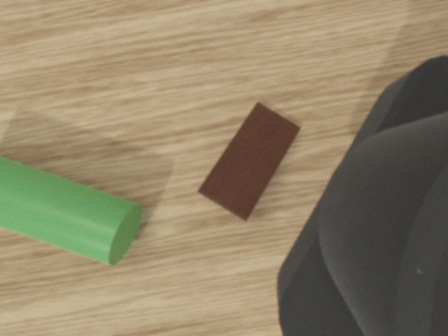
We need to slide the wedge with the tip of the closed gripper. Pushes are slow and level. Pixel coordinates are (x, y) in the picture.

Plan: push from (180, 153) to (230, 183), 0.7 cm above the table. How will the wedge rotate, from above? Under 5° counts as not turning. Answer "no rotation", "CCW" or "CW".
CCW
